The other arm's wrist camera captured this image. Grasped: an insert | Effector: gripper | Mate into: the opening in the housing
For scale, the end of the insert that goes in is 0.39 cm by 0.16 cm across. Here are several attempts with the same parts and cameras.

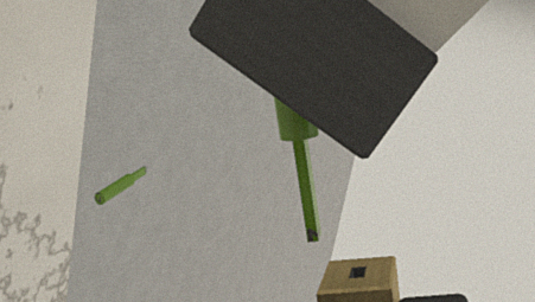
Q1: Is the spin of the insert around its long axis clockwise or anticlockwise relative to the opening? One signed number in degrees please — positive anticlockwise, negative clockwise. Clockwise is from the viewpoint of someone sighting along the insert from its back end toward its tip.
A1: +2
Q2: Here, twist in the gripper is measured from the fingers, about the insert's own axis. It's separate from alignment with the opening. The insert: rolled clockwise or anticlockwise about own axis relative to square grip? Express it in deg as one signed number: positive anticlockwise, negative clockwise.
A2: 0
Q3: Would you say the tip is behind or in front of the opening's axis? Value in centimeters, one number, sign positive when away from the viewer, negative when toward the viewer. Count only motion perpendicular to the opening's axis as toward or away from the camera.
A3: +0.54
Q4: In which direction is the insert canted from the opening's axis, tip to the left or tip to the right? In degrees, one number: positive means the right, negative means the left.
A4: 0
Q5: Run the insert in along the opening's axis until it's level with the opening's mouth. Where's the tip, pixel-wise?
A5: (318, 264)
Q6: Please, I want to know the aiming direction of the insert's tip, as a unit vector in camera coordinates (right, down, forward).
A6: [0.09, 0.93, 0.37]
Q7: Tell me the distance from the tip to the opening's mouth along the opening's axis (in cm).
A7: 0.42

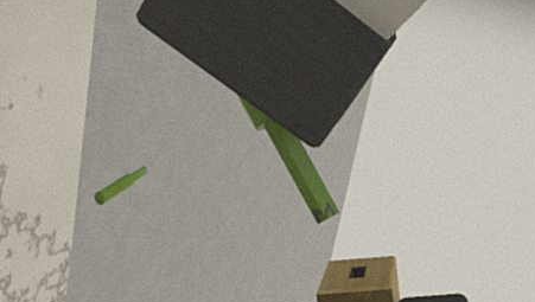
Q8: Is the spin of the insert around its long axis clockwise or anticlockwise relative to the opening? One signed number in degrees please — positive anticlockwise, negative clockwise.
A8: -19
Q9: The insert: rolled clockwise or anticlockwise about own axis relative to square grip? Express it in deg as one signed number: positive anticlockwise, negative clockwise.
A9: -17
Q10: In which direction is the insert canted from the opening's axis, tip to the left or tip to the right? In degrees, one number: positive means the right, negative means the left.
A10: +21
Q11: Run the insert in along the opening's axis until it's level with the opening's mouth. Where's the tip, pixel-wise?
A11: (336, 274)
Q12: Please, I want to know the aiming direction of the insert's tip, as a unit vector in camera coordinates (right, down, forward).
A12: [0.47, 0.87, 0.14]
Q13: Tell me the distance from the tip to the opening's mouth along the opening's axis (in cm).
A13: 0.83

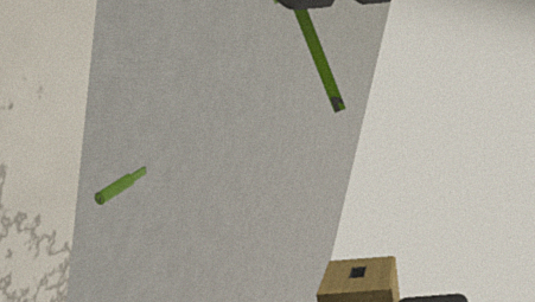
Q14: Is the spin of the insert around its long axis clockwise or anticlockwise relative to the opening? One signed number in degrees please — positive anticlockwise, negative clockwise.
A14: +11
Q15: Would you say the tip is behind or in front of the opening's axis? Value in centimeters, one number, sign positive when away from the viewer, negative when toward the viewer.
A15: +0.27
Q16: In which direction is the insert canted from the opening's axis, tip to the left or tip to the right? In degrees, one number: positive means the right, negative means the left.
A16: +15
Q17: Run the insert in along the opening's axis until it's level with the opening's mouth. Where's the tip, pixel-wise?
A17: (358, 265)
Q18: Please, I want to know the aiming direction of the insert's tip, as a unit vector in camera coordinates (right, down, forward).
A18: [0.34, 0.85, 0.41]
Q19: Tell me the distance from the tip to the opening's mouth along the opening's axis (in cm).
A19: 2.26

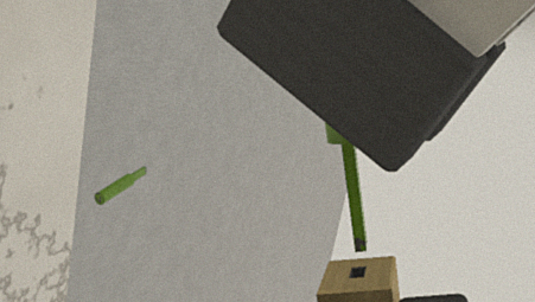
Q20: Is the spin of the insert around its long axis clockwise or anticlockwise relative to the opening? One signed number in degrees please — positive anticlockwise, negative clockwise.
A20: +3
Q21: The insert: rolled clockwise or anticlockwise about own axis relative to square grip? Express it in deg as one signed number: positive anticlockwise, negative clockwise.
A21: +17
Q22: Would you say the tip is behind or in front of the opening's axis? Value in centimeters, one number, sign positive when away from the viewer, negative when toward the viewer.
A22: -0.20
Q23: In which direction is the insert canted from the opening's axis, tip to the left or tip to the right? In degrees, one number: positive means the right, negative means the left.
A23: 0
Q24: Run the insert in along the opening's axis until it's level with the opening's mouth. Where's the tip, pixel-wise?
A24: (364, 276)
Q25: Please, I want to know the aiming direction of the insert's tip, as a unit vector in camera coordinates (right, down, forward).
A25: [0.10, 0.93, 0.36]
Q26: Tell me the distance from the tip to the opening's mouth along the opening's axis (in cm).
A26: 0.42

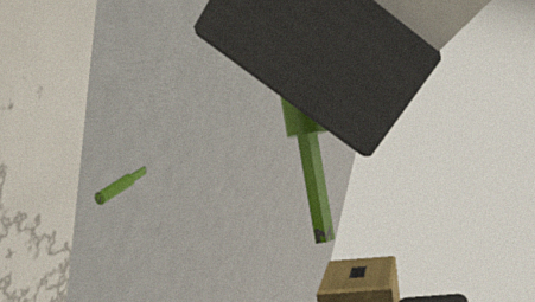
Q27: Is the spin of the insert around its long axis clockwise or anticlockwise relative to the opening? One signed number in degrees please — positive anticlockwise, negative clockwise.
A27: -9
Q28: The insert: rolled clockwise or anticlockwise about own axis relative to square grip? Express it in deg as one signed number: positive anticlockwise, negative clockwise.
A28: -8
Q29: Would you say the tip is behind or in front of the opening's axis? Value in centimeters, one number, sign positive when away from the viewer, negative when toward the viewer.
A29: +0.07
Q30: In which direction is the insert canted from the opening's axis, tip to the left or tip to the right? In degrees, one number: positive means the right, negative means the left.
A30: +2
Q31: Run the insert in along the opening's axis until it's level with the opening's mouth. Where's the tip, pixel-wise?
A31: (330, 274)
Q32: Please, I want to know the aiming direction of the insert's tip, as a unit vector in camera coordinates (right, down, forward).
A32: [0.15, 0.98, 0.15]
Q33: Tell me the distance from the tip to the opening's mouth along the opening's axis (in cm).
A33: 0.49

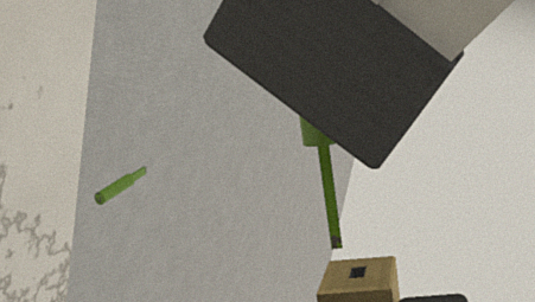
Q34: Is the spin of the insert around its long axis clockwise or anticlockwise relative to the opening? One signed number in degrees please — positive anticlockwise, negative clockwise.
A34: +10
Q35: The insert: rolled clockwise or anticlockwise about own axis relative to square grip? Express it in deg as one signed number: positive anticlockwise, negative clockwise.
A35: +16
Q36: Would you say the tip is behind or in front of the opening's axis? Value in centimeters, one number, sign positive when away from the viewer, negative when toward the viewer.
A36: +0.33
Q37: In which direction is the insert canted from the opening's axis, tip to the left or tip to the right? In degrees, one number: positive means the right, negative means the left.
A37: 0
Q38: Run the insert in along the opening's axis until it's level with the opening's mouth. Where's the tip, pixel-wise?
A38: (339, 266)
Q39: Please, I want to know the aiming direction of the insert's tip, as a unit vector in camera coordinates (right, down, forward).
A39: [0.10, 0.93, 0.35]
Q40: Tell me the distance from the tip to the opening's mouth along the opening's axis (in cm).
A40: 0.33

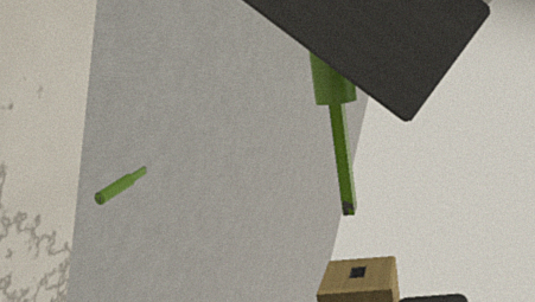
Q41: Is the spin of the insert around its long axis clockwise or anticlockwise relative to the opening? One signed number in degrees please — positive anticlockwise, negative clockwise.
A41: 0
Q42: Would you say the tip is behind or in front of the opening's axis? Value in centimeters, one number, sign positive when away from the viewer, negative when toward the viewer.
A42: 0.00
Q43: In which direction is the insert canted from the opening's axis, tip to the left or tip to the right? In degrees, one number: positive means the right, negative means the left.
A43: 0
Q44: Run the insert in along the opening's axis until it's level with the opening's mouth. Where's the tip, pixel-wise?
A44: (357, 272)
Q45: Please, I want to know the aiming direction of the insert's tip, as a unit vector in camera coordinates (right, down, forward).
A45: [0.09, 0.93, 0.37]
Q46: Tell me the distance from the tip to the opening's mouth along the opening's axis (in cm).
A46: 0.90

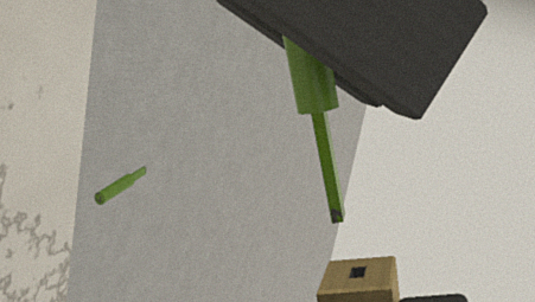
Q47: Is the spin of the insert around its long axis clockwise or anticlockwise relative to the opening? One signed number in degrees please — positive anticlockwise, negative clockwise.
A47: +2
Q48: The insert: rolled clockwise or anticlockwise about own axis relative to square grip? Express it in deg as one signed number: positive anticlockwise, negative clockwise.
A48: -18
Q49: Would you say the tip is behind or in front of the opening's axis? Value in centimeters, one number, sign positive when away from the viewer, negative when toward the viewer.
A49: -0.05
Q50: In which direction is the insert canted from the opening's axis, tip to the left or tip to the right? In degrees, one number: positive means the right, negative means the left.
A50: +3
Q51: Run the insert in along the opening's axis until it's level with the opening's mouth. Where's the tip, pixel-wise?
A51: (346, 274)
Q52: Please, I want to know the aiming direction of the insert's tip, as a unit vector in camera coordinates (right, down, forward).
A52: [0.15, 0.92, 0.36]
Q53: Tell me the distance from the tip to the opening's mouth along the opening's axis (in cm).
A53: 0.83
